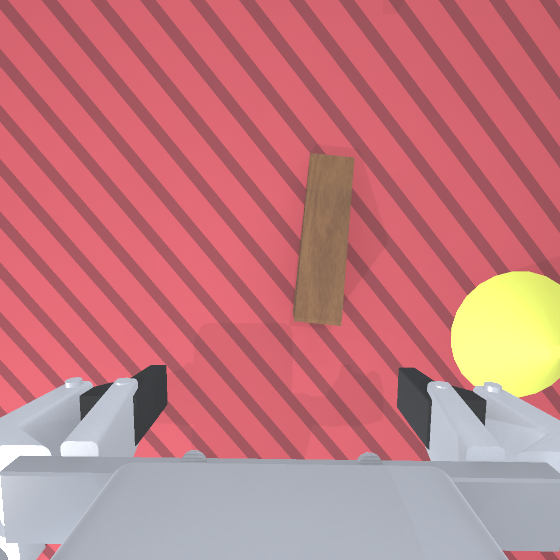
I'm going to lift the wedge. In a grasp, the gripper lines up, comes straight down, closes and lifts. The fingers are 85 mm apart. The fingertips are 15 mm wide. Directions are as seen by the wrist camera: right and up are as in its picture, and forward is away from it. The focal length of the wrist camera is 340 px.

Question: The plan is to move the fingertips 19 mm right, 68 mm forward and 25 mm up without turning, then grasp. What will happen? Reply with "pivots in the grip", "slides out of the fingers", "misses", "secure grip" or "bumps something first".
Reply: secure grip
